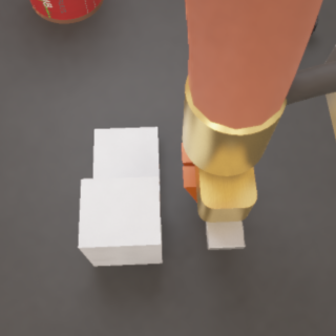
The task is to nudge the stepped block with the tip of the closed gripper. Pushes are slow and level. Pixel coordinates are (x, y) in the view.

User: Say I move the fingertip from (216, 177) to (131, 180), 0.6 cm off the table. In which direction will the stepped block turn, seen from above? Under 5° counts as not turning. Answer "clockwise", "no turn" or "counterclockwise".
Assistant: counterclockwise
